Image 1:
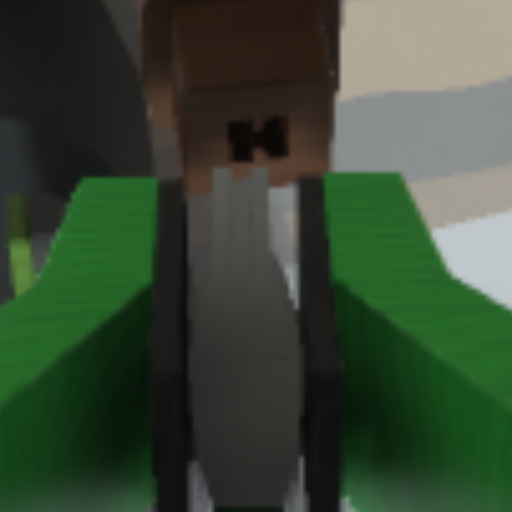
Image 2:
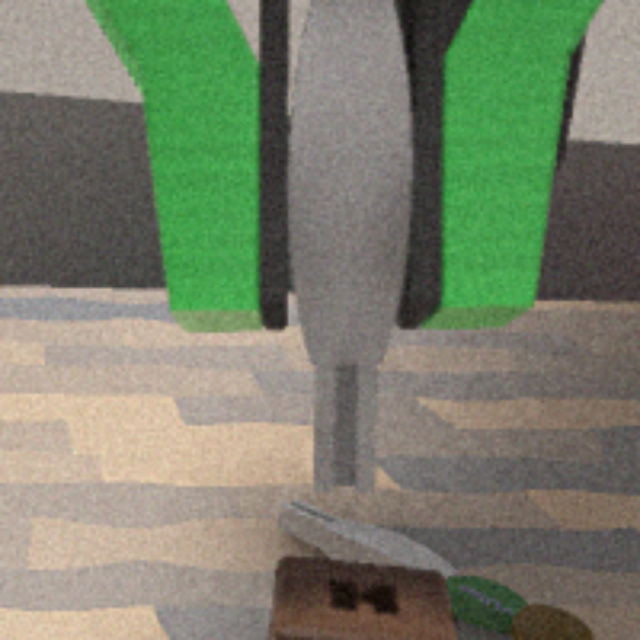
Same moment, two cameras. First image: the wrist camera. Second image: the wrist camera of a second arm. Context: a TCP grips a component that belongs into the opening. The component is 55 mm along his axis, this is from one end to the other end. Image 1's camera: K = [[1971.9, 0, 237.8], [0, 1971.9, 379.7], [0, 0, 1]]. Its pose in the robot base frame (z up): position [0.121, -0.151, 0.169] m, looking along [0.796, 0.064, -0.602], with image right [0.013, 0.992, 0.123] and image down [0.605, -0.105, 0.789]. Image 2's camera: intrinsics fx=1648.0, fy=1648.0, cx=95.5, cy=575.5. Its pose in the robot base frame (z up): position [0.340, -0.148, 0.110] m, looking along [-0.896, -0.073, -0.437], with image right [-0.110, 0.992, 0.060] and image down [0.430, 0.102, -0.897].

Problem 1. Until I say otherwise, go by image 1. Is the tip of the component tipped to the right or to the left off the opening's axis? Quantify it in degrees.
6 degrees right

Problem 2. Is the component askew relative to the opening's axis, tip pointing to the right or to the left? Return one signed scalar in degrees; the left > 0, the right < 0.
-6

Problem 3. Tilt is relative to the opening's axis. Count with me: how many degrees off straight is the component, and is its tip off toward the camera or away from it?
5 degrees, away from the camera.

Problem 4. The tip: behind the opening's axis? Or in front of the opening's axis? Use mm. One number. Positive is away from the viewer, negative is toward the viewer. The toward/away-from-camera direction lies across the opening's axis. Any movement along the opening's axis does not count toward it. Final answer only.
-3

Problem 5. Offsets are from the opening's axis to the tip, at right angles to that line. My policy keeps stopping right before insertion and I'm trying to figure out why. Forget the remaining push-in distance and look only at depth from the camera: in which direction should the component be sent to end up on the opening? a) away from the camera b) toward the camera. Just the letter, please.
a

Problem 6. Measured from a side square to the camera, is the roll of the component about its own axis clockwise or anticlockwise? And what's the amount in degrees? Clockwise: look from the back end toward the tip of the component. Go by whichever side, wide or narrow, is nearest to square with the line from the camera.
Hard to tell from this view: probably between 29 degrees clockwise and 4 degrees anticlockwise. I'd look again from closer, or from another side.
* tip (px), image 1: (240, 185)
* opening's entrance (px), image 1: (258, 140)
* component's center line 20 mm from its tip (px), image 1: (245, 382)
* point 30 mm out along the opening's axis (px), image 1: (313, 443)
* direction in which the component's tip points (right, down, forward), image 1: [-0.01, -0.75, 0.66]
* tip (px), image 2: (343, 483)
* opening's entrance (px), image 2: (364, 597)
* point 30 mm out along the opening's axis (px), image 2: (427, 165)
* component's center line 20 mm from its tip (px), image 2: (348, 191)
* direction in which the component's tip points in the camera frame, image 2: [0.04, 0.93, 0.36]
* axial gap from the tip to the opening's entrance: 7 mm
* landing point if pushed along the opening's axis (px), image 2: (330, 577)
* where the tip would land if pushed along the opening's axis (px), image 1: (229, 118)

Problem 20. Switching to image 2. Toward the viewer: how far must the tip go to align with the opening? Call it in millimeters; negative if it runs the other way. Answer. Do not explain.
2

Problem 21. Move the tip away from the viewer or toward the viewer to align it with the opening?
toward

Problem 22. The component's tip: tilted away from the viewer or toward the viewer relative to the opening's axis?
toward

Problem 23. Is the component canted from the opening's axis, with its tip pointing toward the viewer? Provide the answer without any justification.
yes

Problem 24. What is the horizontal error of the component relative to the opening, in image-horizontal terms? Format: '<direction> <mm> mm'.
left 3 mm
